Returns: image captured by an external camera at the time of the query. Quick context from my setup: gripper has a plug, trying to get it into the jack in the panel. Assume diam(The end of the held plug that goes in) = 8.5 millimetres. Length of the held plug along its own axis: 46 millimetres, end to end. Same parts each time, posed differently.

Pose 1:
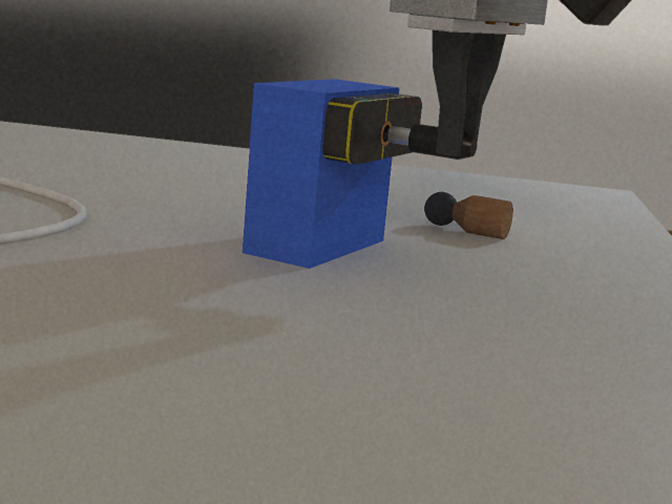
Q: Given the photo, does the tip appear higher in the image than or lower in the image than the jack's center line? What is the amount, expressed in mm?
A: 0 mm
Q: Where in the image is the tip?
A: x=389, y=133
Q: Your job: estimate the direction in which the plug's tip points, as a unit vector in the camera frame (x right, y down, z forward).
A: [-0.88, -0.19, 0.44]

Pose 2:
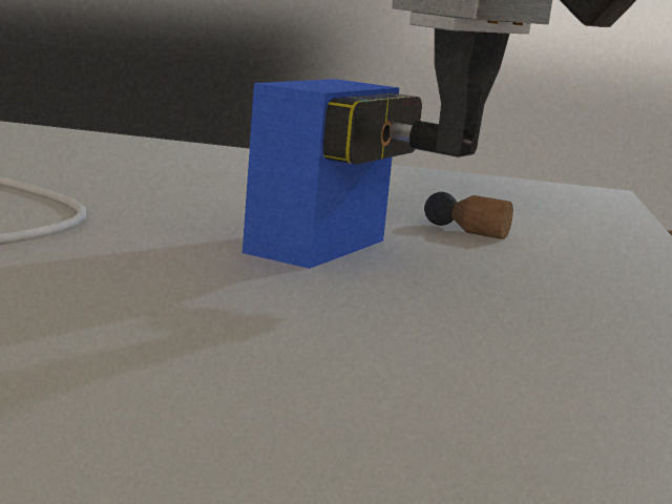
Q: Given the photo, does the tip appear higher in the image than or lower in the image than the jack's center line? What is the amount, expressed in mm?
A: Higher, 2 mm
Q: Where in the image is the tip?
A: x=390, y=129
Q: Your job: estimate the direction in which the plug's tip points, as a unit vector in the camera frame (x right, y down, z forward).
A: [-0.87, -0.22, 0.45]

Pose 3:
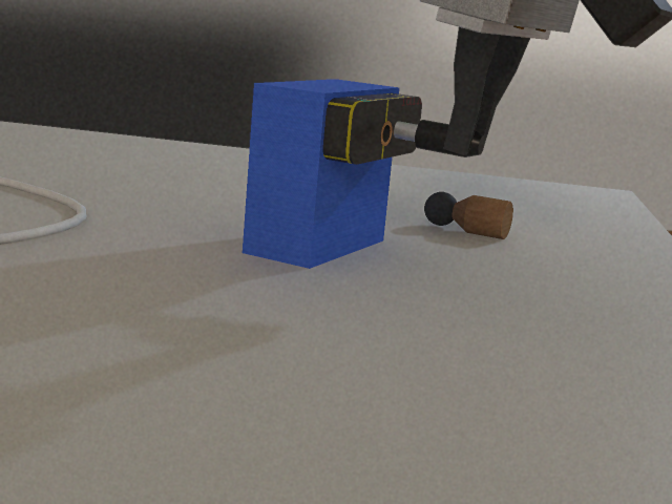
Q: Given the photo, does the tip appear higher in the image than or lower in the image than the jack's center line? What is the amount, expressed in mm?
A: Higher, 3 mm
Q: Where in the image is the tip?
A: x=394, y=129
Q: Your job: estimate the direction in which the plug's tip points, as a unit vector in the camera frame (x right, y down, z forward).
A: [-0.89, -0.22, 0.40]
